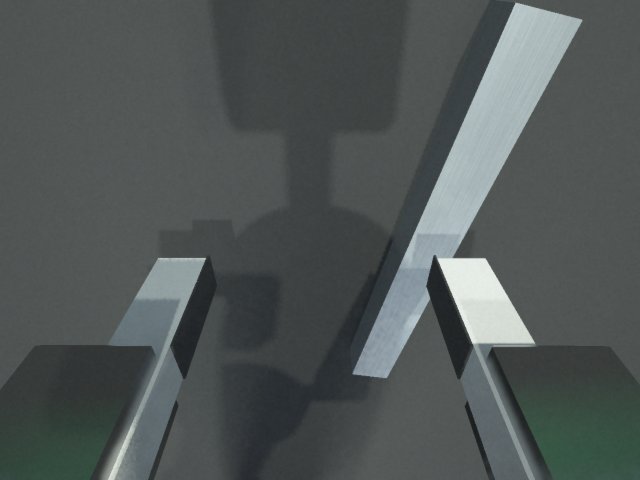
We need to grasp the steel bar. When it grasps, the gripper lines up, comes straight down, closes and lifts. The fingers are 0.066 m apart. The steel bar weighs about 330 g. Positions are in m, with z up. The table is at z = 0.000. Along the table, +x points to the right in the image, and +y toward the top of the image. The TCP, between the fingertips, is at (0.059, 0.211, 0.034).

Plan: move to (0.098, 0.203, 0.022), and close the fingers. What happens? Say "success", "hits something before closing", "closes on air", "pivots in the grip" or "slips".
closes on air

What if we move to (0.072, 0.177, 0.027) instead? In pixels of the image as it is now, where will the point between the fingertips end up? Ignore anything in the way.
(353, 326)

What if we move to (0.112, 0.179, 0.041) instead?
(476, 354)
